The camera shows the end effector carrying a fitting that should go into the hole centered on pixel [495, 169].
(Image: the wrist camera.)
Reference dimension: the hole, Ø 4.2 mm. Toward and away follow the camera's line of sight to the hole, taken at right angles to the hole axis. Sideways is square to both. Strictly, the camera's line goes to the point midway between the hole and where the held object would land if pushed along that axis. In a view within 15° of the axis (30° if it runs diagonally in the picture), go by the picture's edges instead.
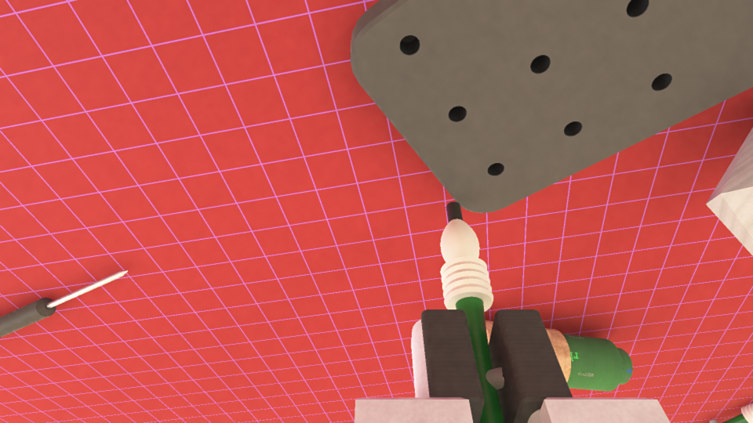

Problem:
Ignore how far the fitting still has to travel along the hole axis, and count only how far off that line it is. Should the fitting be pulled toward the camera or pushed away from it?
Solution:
pulled

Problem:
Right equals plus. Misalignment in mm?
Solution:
-13.5 mm

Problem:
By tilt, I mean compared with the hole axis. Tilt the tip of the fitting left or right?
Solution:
Left

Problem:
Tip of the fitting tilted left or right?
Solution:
Right

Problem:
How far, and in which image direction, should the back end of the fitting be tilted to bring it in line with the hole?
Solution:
3° to the right

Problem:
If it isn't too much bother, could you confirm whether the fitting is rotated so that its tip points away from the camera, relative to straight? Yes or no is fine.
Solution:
No

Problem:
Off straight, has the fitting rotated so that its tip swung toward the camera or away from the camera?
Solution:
Toward the camera

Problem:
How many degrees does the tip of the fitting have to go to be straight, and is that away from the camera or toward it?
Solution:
3°, away from the camera
